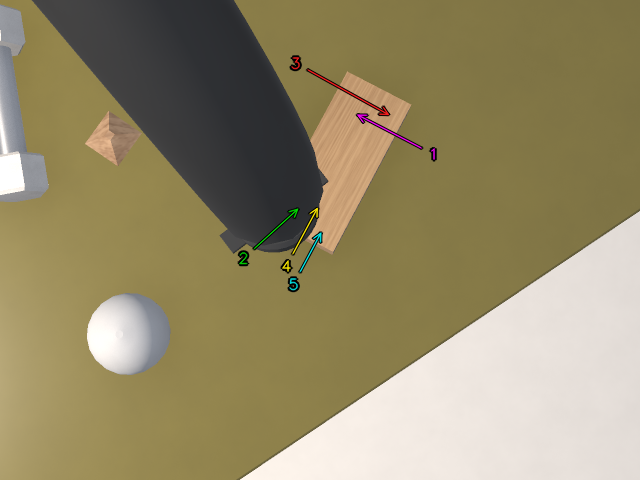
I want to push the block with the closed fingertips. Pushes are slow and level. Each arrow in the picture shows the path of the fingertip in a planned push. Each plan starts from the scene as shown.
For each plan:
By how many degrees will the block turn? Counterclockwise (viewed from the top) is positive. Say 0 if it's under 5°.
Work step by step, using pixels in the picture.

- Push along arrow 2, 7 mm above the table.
Center of mass: (339, 164)
Path: (254, 248) to (297, 209)
Looking along the push, its line passes 3 mm right of the center of mass.
That leaves almost no lever to turn it.
Answer: 0

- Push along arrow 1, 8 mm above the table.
Center of mass: (339, 164)
Path: (421, 148) to (358, 115)
Looking along the push, its line passes 50 mm right of the center of mass.
Pushing on the right turns it counterclockwise.
Answer: 27
